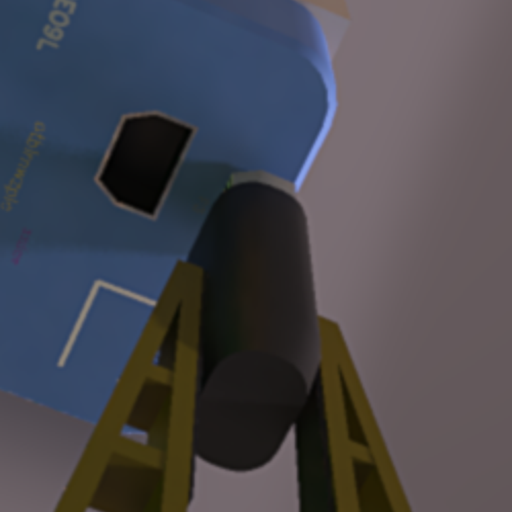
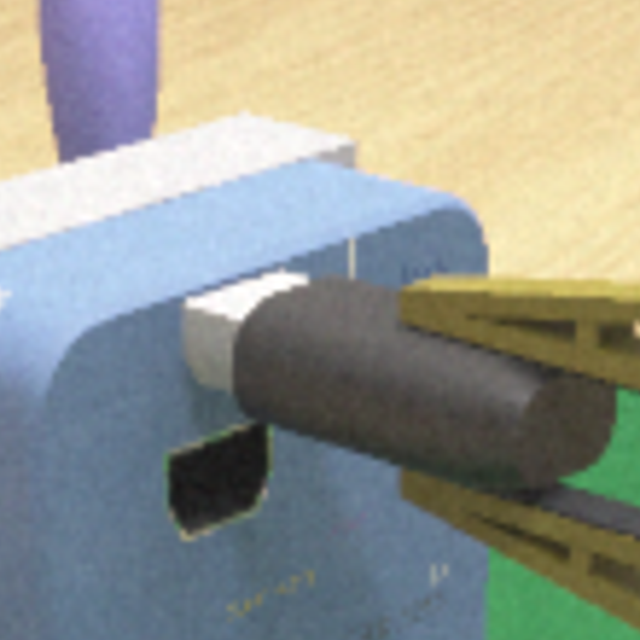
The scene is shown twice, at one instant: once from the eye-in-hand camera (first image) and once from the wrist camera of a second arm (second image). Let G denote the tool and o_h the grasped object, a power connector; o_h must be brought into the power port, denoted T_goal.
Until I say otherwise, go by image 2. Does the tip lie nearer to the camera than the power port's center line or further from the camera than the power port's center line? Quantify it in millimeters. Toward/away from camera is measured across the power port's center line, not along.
7.1 mm nearer
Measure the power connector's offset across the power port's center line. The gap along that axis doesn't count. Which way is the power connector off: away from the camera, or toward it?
toward
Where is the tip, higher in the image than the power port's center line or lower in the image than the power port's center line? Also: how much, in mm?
16.1 mm higher
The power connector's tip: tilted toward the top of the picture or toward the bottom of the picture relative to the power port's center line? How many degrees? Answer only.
0.0°
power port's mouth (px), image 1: (142, 161)
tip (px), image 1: (246, 213)
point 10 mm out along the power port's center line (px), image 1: (136, 191)
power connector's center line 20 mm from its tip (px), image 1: (246, 284)
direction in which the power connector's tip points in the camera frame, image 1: [0.00, -0.29, 0.96]
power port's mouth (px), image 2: (219, 480)
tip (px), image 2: (231, 328)
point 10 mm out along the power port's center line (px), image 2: (286, 502)
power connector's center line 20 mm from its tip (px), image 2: (370, 369)
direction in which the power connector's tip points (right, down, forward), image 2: [-0.77, -0.28, 0.58]
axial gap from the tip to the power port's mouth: 1.4 mm
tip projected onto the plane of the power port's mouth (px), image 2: (221, 325)
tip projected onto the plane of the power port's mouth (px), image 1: (246, 208)
